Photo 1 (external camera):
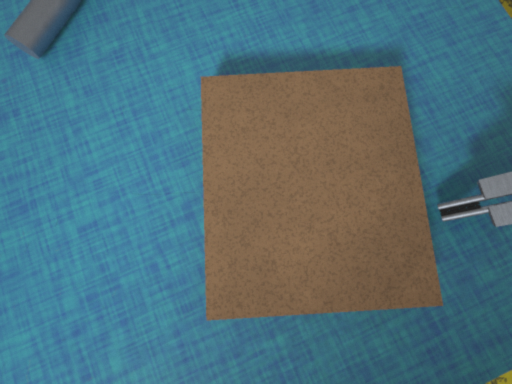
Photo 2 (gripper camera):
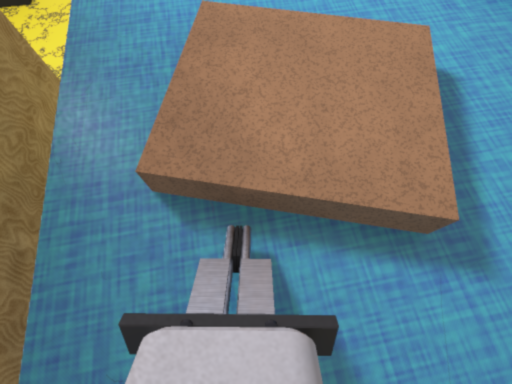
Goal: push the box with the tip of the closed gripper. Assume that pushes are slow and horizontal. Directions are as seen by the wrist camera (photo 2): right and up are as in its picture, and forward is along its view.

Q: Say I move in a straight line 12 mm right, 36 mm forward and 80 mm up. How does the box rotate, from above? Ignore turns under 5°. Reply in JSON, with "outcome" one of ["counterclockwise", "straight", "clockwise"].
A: {"outcome": "clockwise"}

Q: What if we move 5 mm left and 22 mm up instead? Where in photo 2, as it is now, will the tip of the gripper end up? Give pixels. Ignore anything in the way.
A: (231, 200)

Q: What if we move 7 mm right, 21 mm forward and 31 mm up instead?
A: (250, 187)
